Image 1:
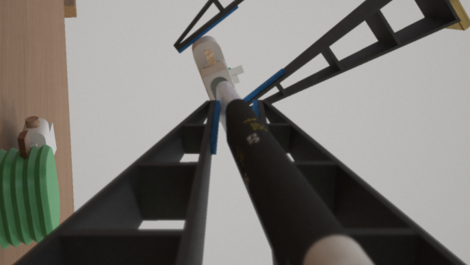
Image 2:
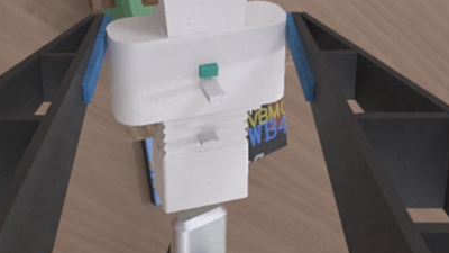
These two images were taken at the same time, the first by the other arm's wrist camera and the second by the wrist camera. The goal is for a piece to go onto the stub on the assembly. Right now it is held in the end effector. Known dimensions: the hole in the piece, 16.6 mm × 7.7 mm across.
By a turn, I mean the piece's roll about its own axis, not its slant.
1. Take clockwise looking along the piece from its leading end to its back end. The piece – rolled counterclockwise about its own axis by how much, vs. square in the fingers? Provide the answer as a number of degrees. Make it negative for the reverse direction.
-17

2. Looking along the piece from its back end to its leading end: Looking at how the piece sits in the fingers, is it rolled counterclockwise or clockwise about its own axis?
Counterclockwise

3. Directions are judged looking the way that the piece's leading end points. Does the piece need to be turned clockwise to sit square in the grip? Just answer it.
Yes
